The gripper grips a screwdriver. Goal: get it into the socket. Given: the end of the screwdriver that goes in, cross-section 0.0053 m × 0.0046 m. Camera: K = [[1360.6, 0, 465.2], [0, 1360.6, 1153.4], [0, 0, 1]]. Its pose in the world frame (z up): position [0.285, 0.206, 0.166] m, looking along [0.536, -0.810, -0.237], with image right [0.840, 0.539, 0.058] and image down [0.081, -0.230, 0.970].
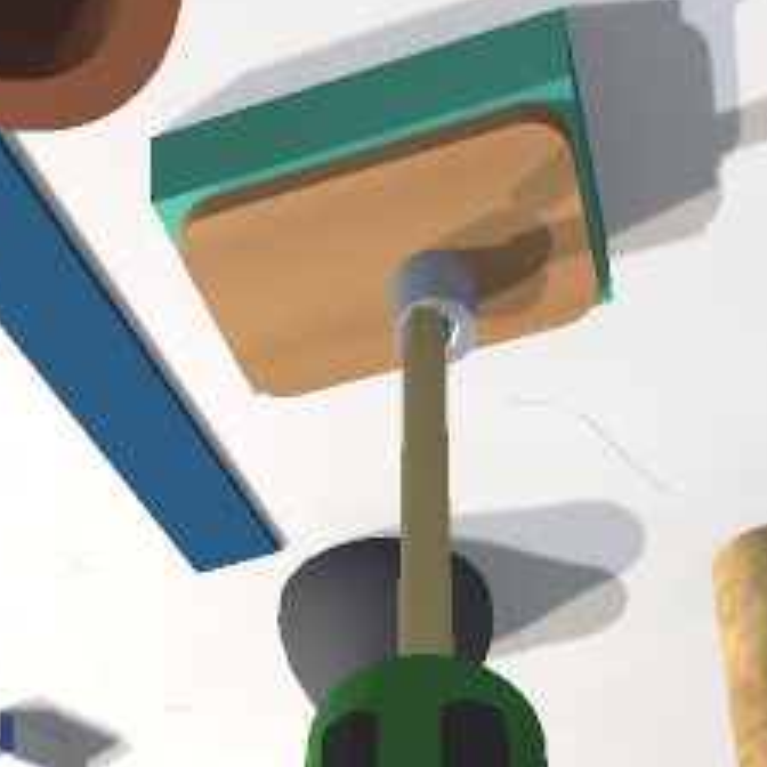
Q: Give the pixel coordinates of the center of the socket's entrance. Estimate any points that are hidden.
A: (435, 333)

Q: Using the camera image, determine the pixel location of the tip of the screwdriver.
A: (424, 325)

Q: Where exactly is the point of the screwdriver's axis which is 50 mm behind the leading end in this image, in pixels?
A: (425, 548)

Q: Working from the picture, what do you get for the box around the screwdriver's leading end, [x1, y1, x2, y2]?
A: [404, 305, 443, 344]

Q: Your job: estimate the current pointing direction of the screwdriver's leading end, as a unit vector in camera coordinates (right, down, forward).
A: [-0.02, -0.82, 0.57]

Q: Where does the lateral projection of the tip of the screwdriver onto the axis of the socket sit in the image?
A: (436, 351)

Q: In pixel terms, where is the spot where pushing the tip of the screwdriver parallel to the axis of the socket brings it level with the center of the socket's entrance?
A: (423, 307)

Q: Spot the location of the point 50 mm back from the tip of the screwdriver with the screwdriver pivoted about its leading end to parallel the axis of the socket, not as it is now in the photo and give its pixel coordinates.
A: (445, 675)

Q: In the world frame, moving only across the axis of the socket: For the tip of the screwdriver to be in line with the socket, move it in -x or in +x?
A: +x

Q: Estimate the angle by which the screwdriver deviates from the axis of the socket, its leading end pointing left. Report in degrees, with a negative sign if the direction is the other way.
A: -1

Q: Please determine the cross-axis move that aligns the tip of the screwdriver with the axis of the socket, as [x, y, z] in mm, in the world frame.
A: [3.5, -2.6, 0.0]

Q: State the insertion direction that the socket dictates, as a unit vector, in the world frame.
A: [0.00, 0.00, -1.00]

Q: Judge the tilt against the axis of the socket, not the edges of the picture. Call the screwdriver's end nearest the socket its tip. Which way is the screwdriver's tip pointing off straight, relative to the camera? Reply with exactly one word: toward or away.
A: away

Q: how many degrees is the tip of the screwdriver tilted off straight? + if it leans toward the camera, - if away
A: -21°

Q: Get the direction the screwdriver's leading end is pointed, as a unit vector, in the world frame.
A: [0.22, -0.29, -0.93]

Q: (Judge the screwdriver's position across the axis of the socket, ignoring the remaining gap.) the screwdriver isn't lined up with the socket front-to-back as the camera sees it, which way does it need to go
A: back, away from the camera
